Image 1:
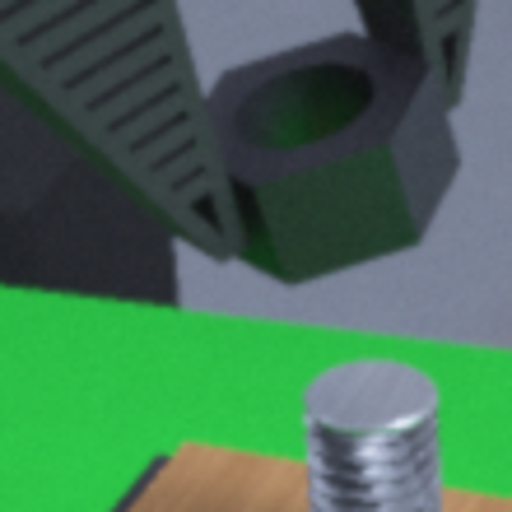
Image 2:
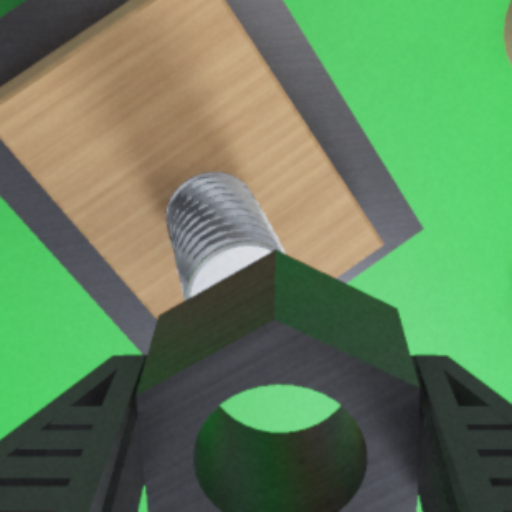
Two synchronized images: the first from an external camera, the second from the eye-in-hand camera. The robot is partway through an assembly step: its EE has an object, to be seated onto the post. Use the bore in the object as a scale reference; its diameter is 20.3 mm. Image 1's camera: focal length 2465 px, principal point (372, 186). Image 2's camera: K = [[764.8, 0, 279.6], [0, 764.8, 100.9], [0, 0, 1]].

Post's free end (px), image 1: (370, 392)
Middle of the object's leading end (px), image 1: (336, 205)
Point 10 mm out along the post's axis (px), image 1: (367, 332)
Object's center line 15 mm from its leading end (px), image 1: (306, 117)
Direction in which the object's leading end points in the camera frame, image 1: [0.26, 0.80, 0.54]
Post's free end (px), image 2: (242, 293)
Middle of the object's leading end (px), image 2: (280, 370)
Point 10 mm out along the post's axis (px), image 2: (255, 325)
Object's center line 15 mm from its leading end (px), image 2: (280, 447)
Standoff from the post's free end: 28.4 mm
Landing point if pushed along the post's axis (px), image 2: (238, 267)
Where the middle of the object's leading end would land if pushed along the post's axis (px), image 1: (345, 380)

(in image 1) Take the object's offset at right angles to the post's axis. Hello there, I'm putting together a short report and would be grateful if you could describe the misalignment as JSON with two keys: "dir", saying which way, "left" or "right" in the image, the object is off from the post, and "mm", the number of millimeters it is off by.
{"dir": "left", "mm": 3.5}

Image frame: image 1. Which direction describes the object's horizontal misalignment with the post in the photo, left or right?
Left

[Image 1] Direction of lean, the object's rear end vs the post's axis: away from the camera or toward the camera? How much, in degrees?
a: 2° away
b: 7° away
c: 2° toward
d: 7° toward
d

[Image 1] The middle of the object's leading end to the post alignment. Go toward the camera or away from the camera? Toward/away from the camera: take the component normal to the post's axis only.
Toward

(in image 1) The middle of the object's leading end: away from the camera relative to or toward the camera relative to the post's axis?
Away

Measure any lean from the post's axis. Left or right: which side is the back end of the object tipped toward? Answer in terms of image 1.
Left

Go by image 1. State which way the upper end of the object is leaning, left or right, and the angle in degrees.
Left, 13 degrees

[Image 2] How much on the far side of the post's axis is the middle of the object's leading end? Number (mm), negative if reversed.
-5.1
